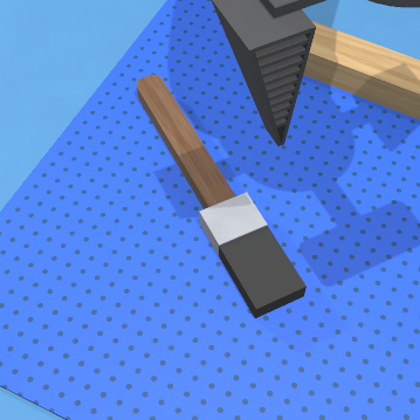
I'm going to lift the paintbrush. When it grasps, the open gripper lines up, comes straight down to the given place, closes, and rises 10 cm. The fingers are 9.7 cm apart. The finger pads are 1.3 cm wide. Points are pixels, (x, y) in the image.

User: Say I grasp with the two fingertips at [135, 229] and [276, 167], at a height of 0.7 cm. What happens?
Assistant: It's held firmly, and lifts cleanly.
